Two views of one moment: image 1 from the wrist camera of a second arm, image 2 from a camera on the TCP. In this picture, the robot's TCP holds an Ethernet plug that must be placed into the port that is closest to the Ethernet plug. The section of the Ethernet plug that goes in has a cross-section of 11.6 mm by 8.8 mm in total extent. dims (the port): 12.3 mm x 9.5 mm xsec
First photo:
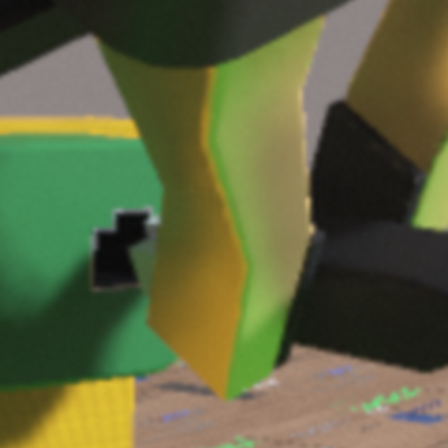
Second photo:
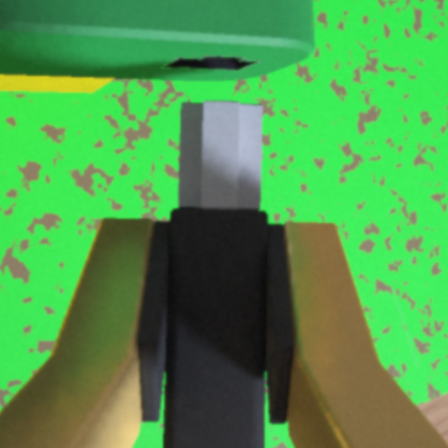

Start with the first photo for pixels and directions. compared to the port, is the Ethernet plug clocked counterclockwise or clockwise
counterclockwise

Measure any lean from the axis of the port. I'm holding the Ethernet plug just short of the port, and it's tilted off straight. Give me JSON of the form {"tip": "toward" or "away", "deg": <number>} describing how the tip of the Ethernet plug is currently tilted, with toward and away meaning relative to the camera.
{"tip": "away", "deg": 4}

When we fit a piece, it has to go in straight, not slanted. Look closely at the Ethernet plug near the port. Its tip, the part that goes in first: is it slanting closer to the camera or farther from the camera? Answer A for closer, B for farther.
B

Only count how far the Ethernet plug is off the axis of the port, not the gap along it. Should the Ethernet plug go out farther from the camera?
No

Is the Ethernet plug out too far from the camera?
Yes

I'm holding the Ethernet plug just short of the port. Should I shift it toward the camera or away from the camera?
I should shift it toward the camera.

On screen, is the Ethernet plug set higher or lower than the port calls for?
higher

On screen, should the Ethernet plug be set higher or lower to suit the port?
lower

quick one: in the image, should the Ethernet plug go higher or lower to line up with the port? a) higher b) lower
b
